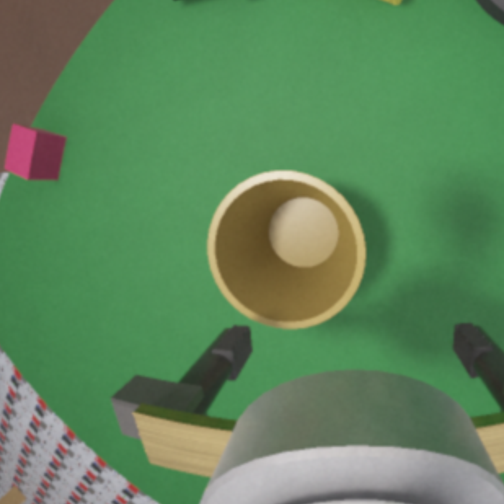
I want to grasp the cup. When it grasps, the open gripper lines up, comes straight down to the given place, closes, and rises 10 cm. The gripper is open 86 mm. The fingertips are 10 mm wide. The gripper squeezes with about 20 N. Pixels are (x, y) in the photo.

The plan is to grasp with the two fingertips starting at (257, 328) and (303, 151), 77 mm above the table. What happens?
The fingers miss it, and close on air.
